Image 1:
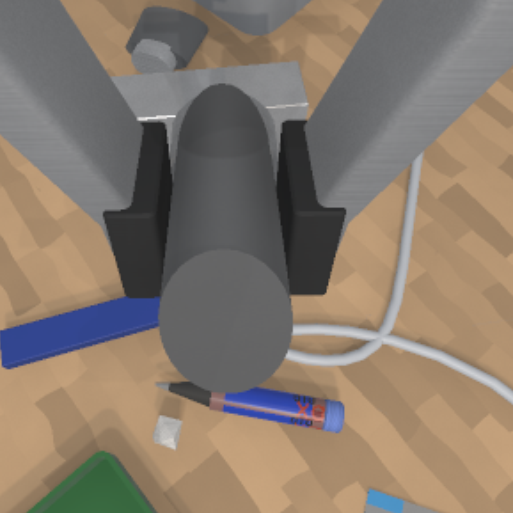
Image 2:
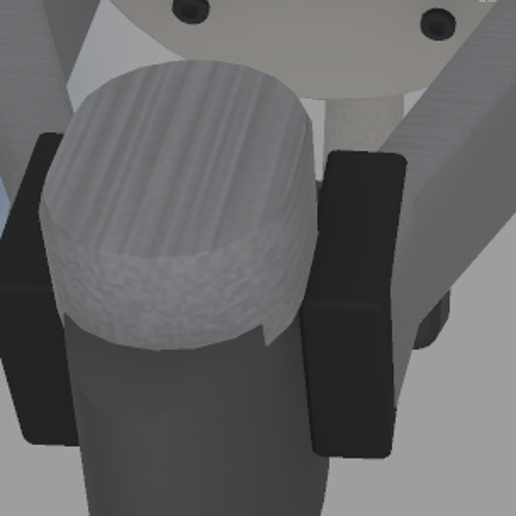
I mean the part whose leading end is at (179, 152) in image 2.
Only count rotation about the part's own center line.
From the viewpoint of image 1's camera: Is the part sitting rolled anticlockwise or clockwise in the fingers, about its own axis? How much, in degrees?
Anticlockwise, 0.8°
